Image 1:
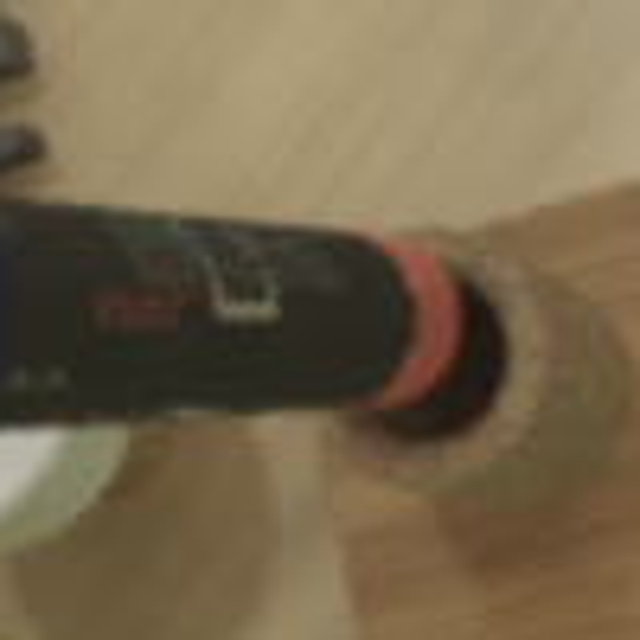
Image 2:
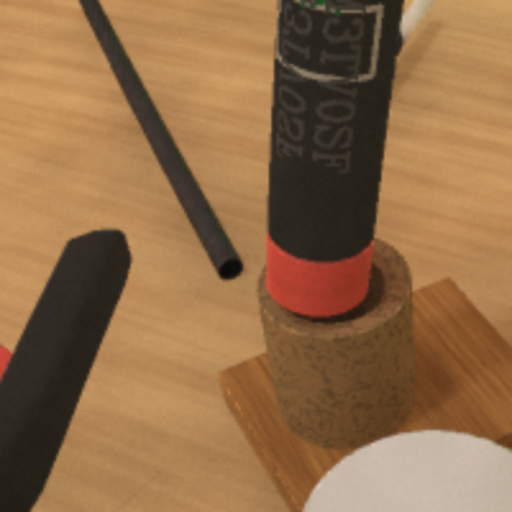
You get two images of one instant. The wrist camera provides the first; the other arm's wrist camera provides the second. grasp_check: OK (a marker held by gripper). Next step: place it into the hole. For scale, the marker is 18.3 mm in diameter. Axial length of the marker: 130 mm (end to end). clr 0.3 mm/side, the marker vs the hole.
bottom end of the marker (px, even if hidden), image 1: (381, 319)
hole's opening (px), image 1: (419, 356)
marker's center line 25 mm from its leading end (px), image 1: (284, 318)
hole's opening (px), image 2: (333, 280)
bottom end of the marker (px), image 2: (316, 284)
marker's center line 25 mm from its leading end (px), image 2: (325, 169)
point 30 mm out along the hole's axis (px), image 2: (320, 145)
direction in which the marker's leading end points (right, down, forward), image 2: [-0.17, 0.73, 0.66]
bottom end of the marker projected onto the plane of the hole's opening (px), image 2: (318, 296)
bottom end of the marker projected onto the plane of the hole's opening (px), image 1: (391, 323)
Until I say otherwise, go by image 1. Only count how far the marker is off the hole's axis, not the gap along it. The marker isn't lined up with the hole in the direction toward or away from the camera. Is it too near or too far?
Too far
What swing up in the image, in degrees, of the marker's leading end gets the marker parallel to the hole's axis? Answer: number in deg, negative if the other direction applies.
-7.6
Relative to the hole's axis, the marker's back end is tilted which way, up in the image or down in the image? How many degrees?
7.6° down
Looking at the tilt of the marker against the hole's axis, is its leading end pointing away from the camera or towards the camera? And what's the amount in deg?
2.8° away
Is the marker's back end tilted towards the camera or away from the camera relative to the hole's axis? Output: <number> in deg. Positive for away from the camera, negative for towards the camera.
-2.8
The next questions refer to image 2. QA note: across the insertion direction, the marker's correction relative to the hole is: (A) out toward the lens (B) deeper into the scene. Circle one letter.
B
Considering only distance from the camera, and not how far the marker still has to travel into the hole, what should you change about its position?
Move it farther from the camera
